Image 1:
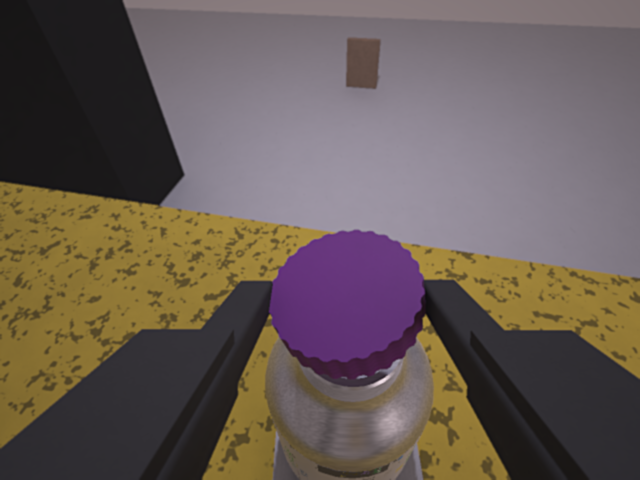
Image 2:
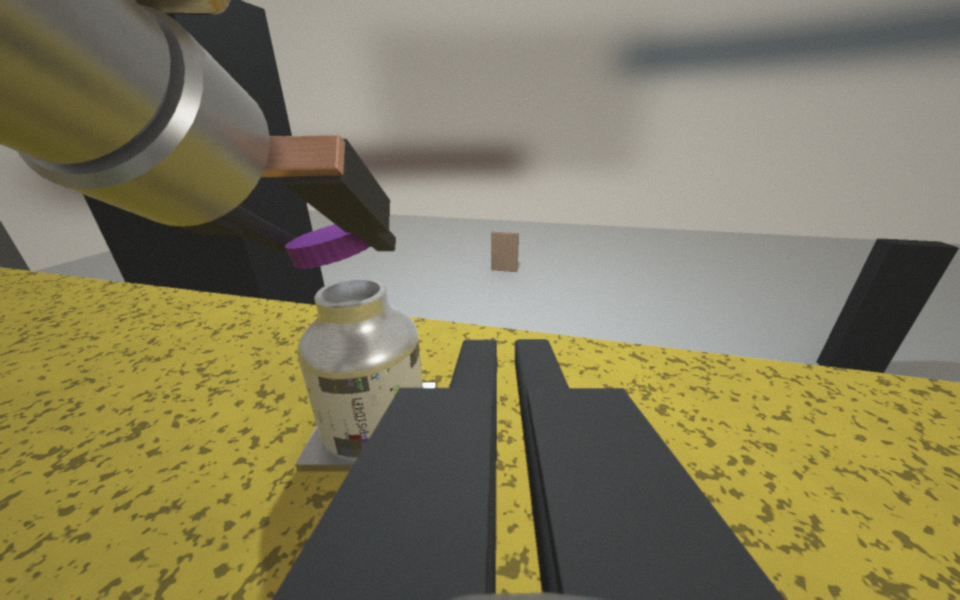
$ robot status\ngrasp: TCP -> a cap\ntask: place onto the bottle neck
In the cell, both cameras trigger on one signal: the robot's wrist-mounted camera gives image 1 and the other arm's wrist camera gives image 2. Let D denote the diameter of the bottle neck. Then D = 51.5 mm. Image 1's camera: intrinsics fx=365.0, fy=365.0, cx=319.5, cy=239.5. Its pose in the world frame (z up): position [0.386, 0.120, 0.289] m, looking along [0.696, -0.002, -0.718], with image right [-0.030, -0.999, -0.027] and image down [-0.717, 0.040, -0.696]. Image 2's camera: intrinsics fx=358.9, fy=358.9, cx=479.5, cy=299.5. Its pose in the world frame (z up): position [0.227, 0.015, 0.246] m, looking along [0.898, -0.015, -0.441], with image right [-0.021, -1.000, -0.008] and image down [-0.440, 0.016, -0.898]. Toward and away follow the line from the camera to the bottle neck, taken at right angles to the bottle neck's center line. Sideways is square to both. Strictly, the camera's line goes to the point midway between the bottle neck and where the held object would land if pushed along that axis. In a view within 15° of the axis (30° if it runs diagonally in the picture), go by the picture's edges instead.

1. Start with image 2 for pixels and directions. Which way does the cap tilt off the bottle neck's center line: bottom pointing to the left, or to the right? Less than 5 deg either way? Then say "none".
Right
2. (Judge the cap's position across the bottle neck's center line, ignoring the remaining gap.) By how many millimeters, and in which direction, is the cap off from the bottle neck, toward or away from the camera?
5.5 mm toward the camera
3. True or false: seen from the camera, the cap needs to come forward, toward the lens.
False
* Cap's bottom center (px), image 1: (349, 306)
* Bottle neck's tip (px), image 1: (350, 334)
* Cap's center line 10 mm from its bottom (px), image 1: (344, 292)
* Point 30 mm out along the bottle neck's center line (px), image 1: (353, 297)
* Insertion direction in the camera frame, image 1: [0.03, 0.70, 0.72]
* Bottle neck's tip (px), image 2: (351, 290)
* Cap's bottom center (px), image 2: (336, 251)
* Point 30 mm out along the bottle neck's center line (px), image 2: (344, 252)
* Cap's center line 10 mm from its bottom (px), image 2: (331, 237)
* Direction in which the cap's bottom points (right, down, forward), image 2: [0.22, 0.87, 0.44]
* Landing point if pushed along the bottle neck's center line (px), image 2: (345, 294)
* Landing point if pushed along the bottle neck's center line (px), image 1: (347, 348)
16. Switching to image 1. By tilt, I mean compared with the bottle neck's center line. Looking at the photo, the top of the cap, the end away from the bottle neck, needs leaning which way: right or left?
right
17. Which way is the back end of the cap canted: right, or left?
It's canted left.
